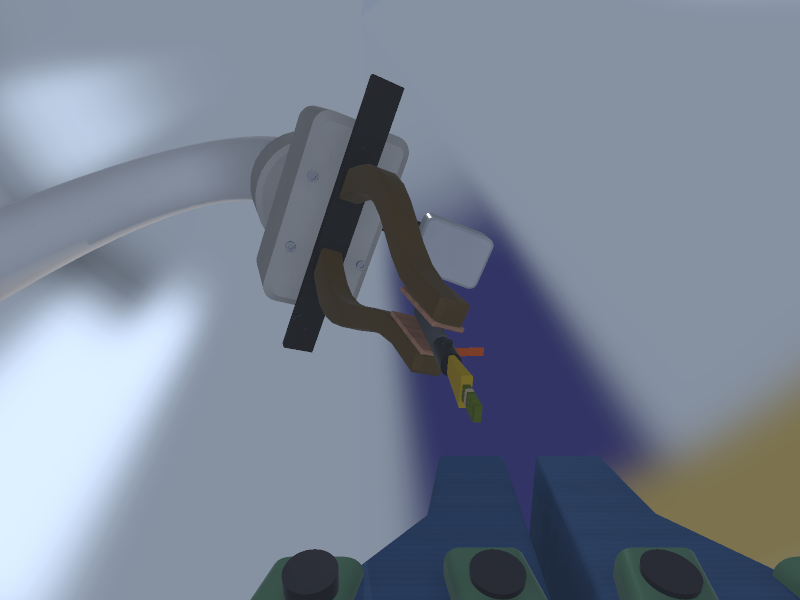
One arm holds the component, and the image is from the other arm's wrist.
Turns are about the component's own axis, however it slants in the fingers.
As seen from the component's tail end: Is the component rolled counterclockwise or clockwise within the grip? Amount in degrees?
Clockwise, 18°
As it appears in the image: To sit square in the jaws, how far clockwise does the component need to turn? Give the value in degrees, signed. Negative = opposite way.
18
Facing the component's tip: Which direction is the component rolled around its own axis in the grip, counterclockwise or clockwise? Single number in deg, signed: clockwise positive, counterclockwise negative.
-18
